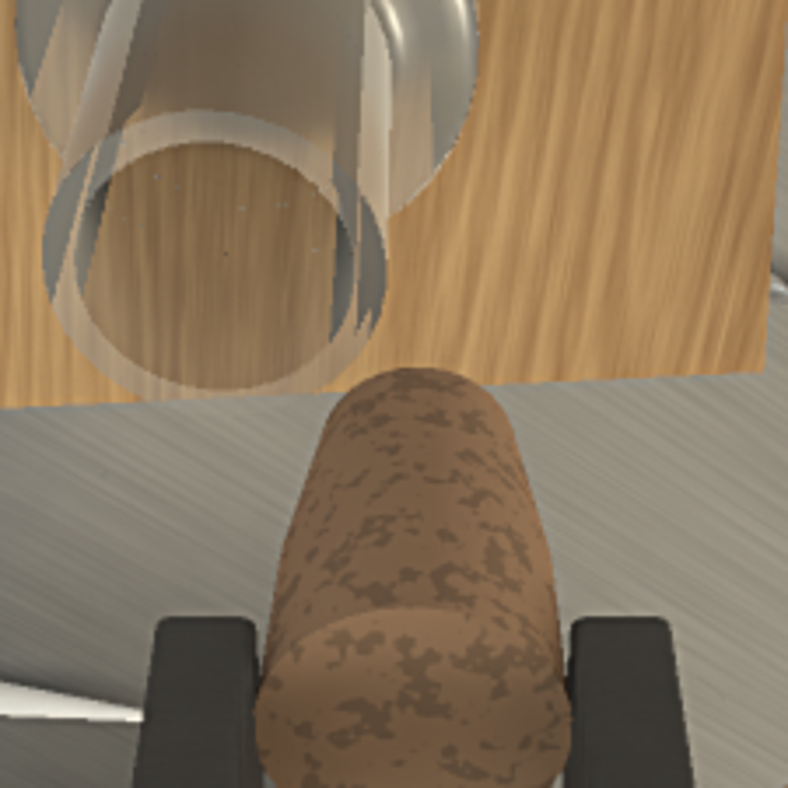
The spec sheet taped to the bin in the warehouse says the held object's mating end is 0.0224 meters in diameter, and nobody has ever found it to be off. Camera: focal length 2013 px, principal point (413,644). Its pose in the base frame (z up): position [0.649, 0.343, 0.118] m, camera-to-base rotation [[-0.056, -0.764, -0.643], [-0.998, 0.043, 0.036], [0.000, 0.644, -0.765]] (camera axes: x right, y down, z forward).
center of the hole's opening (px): (214,271)
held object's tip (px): (418,450)
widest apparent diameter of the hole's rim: 282 px
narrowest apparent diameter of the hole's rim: 244 px
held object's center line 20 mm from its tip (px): (415,589)
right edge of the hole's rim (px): (354,282)
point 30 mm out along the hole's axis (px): (183,482)
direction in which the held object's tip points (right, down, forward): [0.01, -0.64, 0.77]
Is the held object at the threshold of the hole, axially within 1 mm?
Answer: yes
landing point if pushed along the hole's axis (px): (418,448)
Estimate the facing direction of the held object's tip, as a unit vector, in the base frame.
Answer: [-0.01, -0.01, -1.00]
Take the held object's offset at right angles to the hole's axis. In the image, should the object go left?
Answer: Yes
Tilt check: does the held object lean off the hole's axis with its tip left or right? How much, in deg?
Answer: 0.8° right
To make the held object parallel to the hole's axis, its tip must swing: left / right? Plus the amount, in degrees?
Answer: 0.8° left
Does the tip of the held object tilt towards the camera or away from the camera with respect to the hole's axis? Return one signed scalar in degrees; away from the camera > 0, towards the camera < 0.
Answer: +0.3
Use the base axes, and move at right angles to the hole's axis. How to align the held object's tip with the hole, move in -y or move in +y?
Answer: +y
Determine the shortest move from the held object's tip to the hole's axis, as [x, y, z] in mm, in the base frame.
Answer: [18.6, 15.9, 0.0]
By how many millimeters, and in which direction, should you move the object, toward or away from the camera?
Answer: 16 mm toward the camera
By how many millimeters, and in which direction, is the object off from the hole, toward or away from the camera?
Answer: 16 mm away from the camera
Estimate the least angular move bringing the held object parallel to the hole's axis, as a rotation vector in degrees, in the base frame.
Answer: [1, 0, 0]
